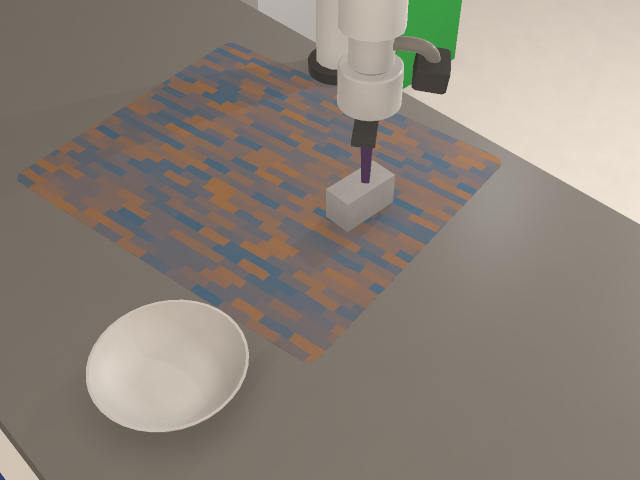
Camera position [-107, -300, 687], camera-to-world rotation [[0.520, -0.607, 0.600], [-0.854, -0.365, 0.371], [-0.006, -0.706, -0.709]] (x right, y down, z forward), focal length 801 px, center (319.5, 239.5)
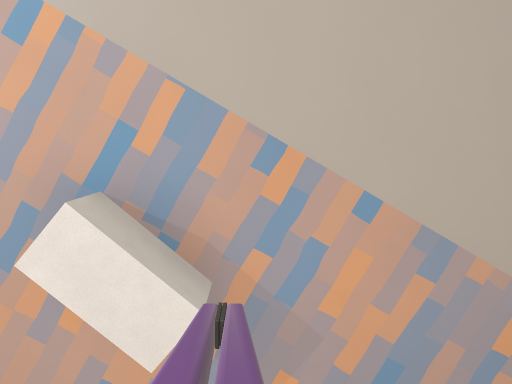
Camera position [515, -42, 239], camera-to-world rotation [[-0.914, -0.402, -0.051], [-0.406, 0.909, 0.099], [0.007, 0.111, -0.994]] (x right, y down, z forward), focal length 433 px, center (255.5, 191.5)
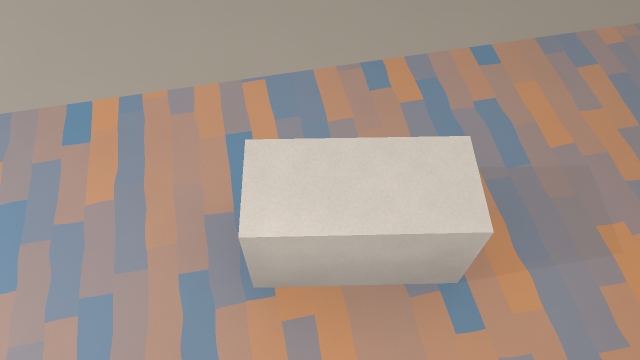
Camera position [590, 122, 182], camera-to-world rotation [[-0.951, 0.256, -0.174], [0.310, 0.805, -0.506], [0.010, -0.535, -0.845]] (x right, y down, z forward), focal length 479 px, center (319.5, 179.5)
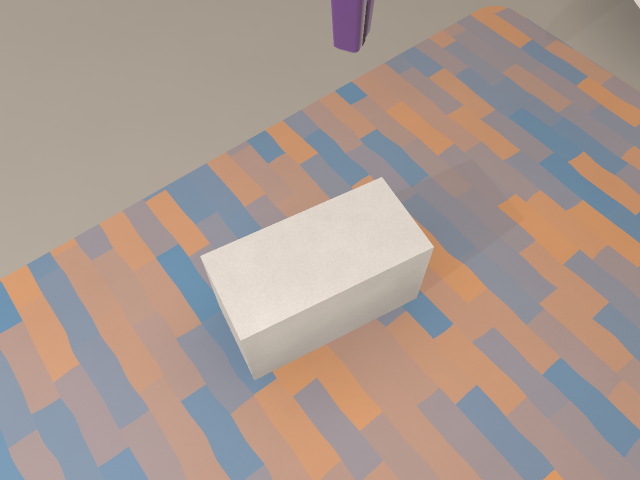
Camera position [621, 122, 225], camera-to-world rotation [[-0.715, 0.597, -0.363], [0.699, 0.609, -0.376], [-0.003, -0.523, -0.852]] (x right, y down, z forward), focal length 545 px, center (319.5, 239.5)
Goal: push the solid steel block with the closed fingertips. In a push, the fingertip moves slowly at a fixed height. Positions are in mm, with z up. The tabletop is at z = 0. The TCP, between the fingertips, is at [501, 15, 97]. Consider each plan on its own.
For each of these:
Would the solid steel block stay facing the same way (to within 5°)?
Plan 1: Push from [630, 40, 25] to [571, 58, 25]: No
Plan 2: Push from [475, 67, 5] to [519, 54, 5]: Yes
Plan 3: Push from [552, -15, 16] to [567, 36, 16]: No
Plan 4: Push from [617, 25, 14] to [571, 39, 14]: Yes
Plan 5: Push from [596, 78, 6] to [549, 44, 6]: No
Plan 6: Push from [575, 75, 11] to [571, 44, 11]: No
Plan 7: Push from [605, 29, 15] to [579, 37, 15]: Yes
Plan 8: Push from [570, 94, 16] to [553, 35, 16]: No
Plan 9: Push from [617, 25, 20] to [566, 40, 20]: Yes
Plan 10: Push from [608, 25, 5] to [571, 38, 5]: Yes
